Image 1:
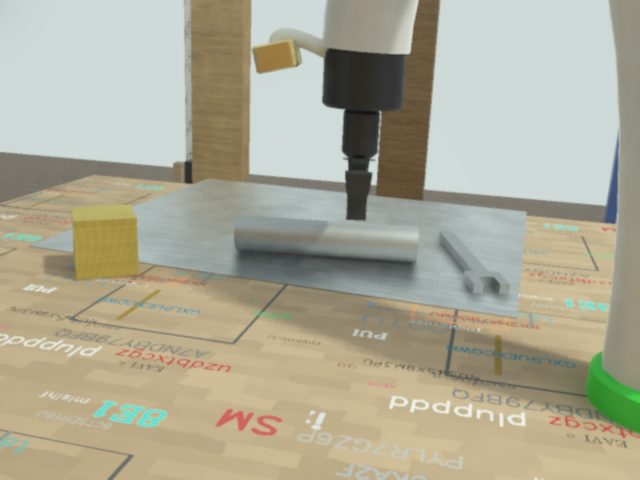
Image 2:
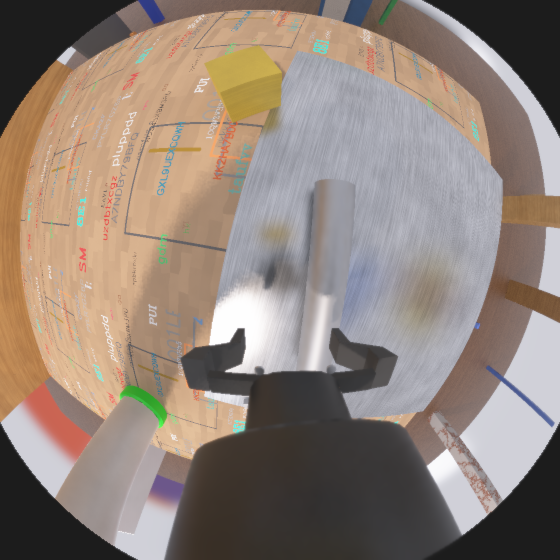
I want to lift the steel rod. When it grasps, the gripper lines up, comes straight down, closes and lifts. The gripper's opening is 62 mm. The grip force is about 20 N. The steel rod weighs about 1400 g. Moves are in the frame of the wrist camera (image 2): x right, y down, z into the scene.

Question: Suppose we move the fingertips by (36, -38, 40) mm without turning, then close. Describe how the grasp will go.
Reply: It's held firmly, and lifts cleanly.
